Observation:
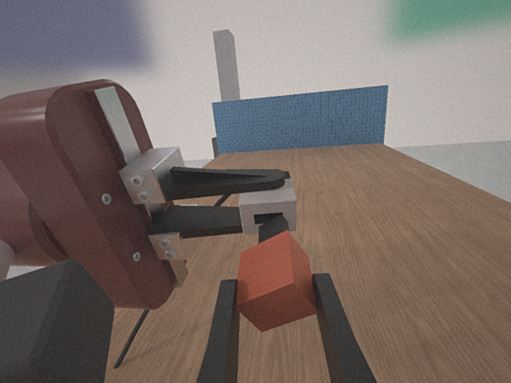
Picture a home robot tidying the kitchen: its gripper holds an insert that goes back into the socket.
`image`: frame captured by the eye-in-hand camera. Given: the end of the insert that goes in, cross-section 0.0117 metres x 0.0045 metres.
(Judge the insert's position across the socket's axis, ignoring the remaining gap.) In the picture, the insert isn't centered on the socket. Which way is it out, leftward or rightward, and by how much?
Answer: Rightward, 1.8 mm

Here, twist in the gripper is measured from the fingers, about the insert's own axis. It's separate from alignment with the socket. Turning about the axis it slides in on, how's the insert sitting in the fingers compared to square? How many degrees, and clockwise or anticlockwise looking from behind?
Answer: 28.4 degrees anticlockwise

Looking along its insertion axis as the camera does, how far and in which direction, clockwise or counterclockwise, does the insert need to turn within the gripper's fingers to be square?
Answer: It needs to turn 28.4° clockwise in the fingers.

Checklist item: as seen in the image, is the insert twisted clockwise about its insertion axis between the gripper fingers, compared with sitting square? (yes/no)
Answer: No

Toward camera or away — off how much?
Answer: 1.2 mm away from the camera.

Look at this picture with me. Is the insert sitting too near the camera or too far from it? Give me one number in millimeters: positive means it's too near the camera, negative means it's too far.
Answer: -1.2 mm

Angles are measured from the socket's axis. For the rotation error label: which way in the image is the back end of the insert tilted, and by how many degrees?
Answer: Left, 2.5°

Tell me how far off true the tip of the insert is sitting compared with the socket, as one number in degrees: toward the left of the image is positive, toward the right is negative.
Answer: -2.5°

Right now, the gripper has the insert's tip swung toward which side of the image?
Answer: Right

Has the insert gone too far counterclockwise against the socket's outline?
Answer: Yes

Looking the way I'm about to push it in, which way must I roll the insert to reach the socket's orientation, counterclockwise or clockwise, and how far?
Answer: Clockwise, 28.4°.

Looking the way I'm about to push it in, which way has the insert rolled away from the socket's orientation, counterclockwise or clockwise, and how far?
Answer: Counterclockwise, 28.4°.
